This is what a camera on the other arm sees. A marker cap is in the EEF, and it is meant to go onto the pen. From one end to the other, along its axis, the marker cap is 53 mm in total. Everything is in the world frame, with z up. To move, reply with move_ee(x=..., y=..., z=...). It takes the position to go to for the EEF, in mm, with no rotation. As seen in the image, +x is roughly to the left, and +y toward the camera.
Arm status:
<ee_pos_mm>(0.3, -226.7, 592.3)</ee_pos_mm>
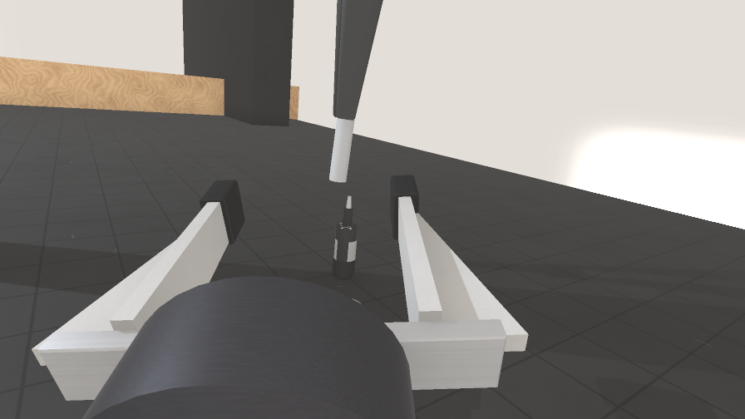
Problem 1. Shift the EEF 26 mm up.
move_ee(x=0.3, y=-226.7, z=618.3)
